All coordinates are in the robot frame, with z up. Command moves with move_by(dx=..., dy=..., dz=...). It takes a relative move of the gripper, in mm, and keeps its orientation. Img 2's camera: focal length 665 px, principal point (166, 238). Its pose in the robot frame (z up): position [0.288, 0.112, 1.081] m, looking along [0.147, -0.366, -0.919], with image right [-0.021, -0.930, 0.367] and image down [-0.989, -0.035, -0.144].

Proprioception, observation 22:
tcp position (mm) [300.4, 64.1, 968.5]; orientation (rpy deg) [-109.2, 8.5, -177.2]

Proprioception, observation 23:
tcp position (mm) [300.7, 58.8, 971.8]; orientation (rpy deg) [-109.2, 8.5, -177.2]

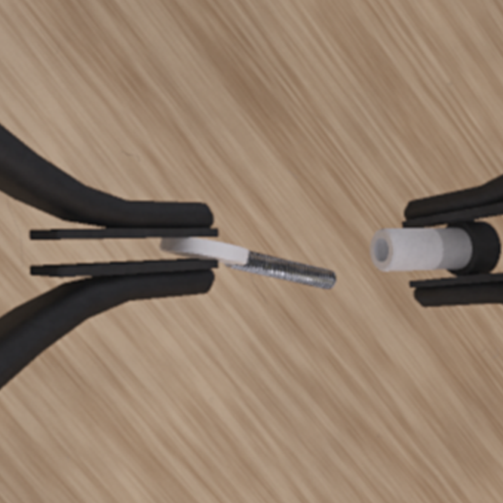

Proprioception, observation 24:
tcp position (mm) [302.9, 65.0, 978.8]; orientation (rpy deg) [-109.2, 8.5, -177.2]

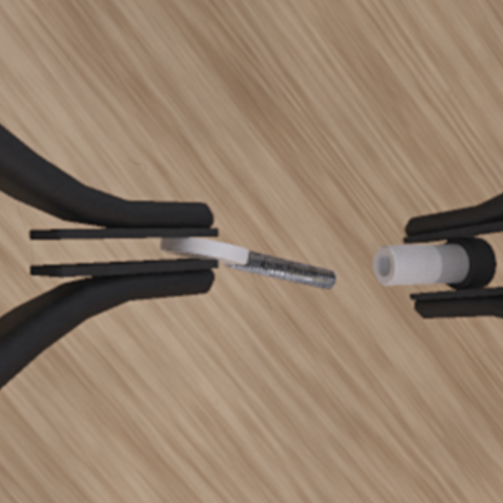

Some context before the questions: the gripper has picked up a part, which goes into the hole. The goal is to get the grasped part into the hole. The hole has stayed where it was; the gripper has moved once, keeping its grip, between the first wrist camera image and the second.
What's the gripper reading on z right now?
978.8 mm

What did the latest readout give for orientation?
[-109.2, 8.5, -177.2]

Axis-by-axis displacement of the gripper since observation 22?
[2.5, 0.9, 10.3]
